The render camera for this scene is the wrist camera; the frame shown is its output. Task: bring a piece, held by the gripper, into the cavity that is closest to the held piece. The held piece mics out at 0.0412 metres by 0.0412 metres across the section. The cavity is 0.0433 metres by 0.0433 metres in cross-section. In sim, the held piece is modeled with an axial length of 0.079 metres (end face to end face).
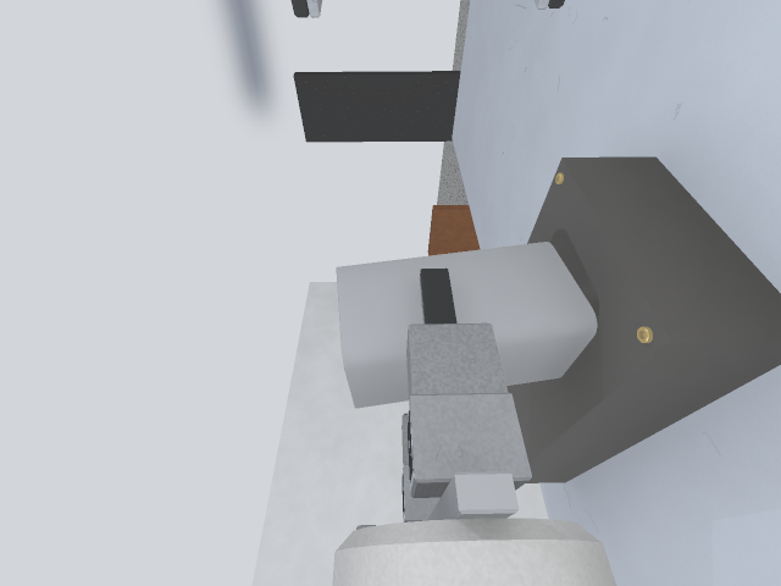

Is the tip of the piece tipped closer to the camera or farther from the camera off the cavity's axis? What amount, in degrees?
4 degrees farther
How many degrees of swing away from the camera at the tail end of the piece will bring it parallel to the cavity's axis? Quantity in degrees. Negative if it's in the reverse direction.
4
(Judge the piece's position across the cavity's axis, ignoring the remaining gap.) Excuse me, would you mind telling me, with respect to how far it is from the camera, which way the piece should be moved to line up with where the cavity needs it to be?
Farther from the camera
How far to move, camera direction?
1.8 mm away from the camera.
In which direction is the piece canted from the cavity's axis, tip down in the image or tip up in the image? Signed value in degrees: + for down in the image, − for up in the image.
-7
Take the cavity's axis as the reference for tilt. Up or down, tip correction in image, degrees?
Down 7°
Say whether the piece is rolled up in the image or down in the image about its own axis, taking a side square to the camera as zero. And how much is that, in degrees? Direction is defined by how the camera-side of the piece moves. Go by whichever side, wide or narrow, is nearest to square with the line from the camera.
32 degrees up
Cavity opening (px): [557, 299]
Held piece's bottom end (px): [551, 310]
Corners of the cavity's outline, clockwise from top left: [560, 219], [605, 311], [554, 375], [526, 291]
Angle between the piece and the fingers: 83 degrees
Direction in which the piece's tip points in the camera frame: [0.99, -0.13, 0.07]
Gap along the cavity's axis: 0.32 cm
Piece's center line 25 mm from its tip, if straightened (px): [486, 311]
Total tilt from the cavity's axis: 8 degrees
